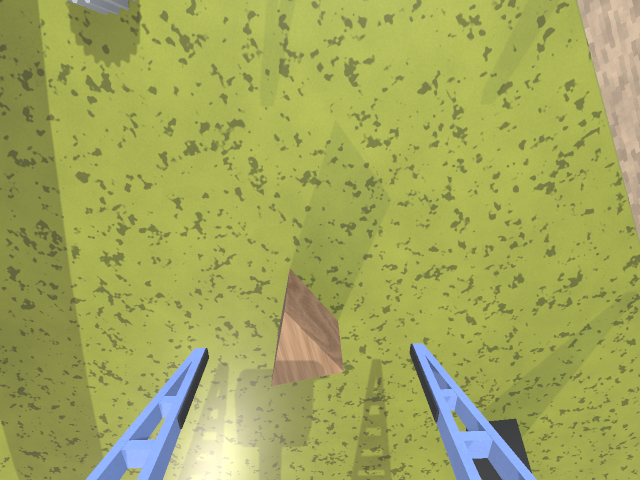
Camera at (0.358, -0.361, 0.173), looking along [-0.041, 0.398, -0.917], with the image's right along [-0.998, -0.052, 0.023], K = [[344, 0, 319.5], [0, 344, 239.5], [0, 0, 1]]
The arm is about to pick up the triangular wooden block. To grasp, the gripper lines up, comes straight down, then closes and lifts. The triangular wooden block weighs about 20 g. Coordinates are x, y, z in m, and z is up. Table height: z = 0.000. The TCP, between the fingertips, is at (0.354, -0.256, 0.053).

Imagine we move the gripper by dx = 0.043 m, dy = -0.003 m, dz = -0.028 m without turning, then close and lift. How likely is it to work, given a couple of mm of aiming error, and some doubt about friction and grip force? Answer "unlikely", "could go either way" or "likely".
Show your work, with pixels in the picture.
Open fingertips: (136, 307) and (313, 304)
Their height above the table: 0.025 m
Way in: clear.
The fingers overlap it by 0.016 m from their tips.
They only catch its edge, so the first finger pushes it aside.
Answer: unlikely

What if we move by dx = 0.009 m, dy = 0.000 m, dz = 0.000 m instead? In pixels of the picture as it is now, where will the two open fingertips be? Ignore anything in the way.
(188, 352) and (390, 347)

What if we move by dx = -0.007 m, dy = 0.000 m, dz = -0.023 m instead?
(234, 320) and (411, 316)

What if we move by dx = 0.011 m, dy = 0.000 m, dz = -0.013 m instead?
(193, 332) and (380, 328)

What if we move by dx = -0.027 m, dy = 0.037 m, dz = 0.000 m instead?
(270, 414) and (452, 409)
